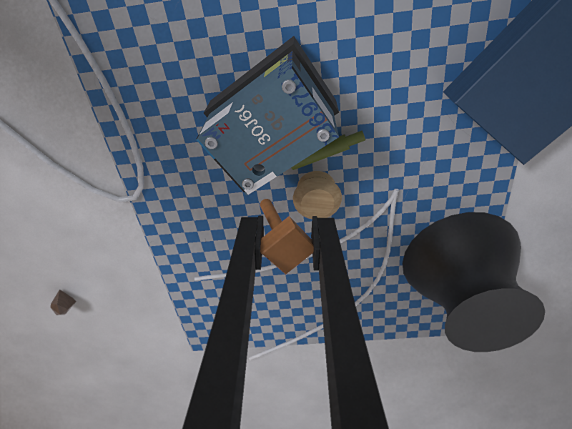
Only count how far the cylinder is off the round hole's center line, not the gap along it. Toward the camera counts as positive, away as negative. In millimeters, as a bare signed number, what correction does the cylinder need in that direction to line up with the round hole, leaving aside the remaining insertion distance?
4
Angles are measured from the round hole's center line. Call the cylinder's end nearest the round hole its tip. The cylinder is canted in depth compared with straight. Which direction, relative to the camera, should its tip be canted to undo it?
Toward the camera
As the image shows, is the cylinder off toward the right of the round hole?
Yes
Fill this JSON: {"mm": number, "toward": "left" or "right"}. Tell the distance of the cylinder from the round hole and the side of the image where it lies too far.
{"mm": 6, "toward": "right"}
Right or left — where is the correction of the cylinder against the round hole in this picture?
Left
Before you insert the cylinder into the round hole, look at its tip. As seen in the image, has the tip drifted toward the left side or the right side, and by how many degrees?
The left side, 18 degrees
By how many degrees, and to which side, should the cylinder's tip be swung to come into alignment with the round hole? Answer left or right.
18 degrees, right
